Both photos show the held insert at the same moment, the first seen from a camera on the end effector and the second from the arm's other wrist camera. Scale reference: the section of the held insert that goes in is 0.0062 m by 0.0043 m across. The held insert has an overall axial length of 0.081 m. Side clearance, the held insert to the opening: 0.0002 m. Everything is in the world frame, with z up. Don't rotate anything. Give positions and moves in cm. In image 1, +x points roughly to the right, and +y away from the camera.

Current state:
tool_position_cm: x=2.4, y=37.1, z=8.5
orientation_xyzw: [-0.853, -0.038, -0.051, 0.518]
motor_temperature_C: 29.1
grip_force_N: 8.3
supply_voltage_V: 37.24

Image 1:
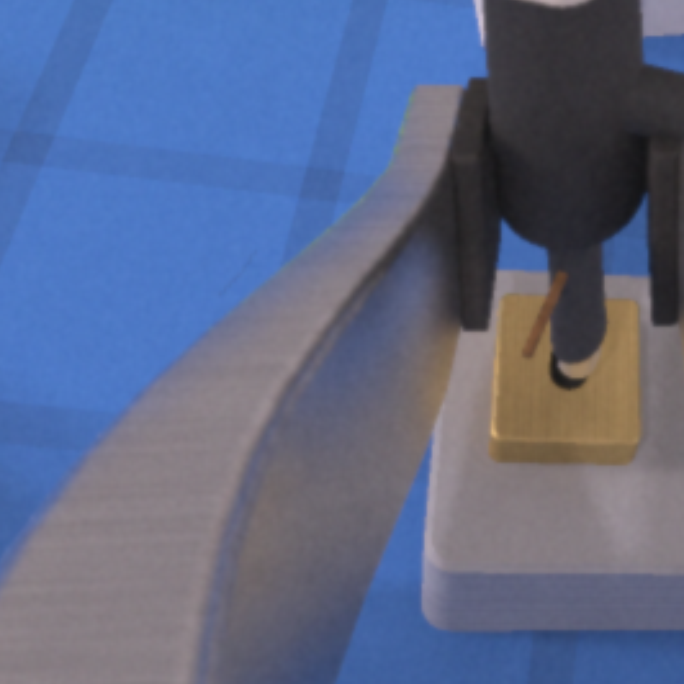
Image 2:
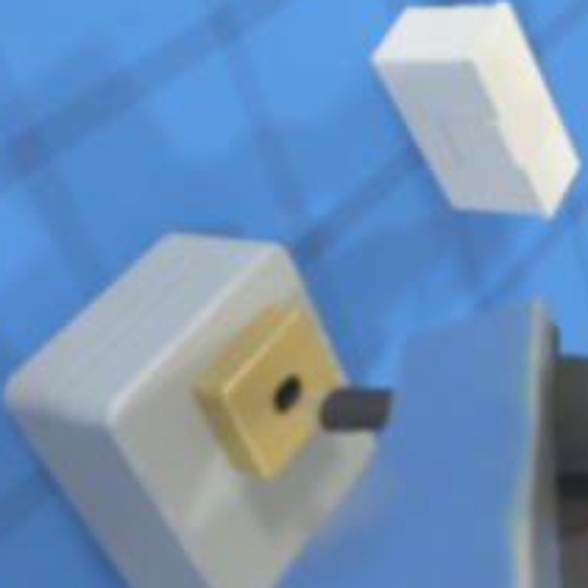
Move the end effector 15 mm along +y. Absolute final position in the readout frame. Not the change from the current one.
x=2.4, y=38.6, z=8.5

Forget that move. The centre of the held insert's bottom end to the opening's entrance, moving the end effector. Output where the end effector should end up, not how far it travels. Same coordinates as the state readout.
x=2.3, y=37.2, z=8.0
